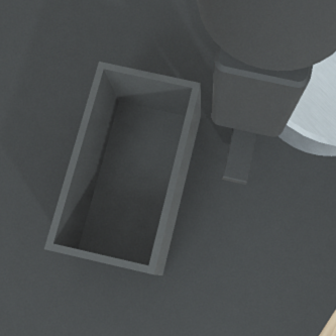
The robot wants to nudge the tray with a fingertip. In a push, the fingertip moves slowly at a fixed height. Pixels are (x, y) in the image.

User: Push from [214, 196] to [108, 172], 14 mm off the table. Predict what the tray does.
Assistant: It slides along with almost no turn.
